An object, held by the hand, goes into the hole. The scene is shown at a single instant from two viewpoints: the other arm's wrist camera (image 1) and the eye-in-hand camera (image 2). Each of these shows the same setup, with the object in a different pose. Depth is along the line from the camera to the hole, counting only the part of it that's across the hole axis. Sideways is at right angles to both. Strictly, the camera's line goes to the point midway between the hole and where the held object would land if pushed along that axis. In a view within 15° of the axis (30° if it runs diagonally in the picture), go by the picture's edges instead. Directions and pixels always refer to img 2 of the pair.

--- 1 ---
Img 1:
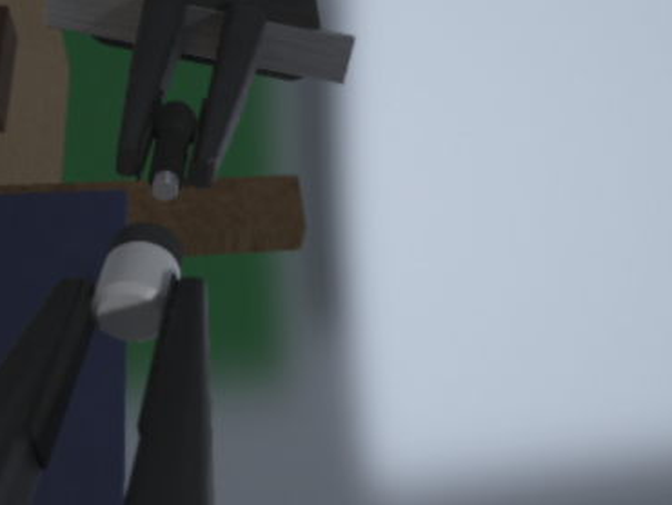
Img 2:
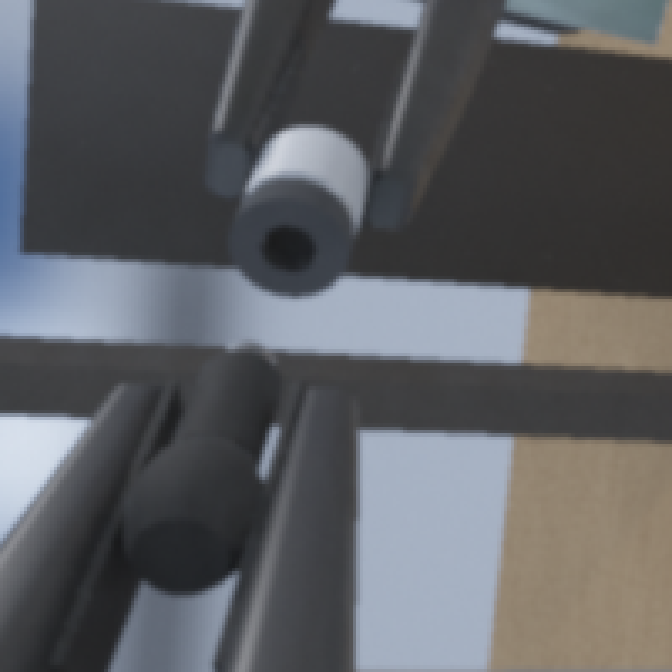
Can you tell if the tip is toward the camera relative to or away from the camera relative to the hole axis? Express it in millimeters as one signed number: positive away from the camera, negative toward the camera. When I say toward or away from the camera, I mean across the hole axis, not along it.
0.0
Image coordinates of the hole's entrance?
(289, 249)
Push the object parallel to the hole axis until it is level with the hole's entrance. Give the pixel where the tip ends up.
(287, 249)
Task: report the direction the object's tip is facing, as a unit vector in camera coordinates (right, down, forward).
[-0.08, -0.40, 0.91]

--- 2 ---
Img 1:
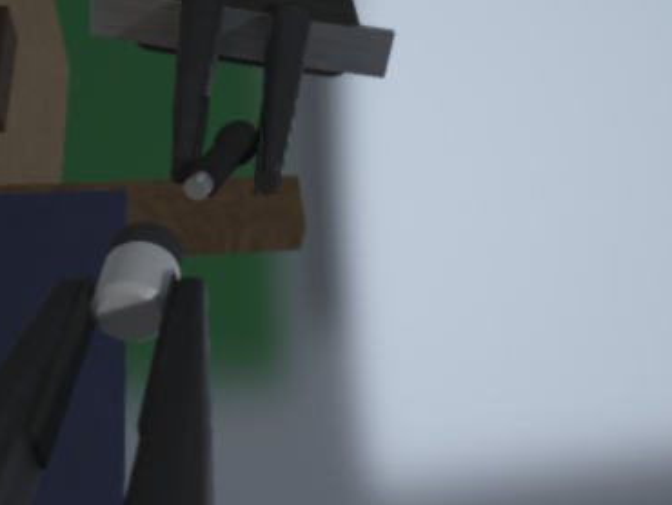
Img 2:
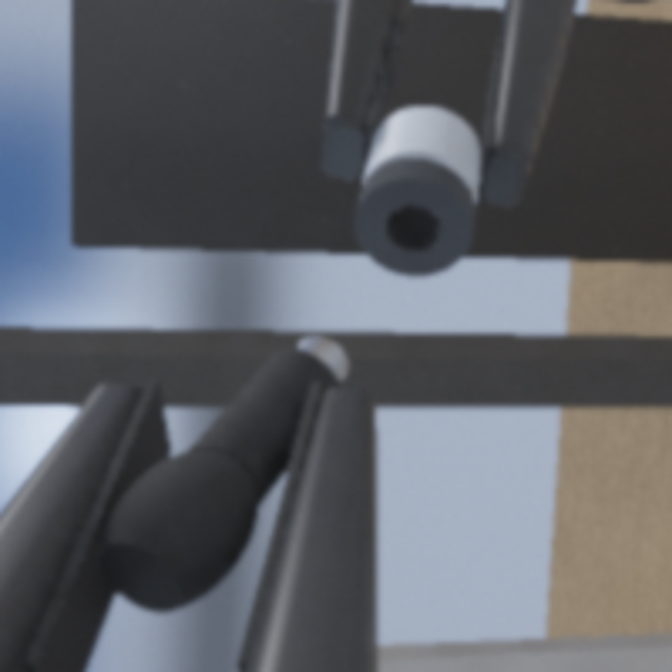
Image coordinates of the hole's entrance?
(413, 228)
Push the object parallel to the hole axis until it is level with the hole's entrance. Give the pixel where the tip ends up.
(356, 228)
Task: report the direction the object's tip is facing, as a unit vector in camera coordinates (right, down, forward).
[0.30, -0.49, 0.82]

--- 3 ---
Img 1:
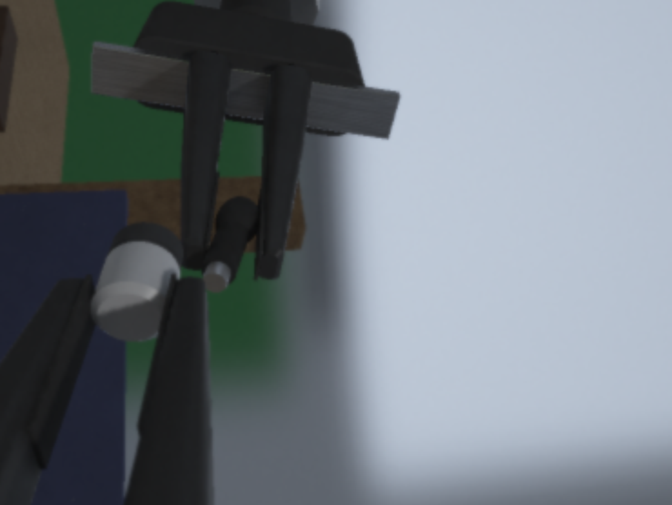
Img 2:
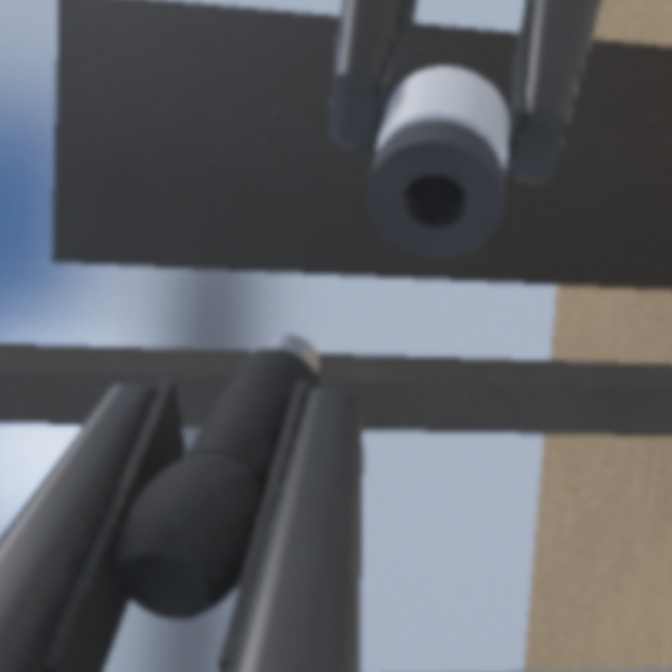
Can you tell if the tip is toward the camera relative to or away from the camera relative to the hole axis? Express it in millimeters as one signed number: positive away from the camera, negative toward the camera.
20.4
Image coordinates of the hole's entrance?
(435, 201)
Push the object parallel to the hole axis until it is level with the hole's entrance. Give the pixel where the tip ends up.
(308, 305)
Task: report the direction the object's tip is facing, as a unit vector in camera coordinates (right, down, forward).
[0.13, -0.52, 0.84]
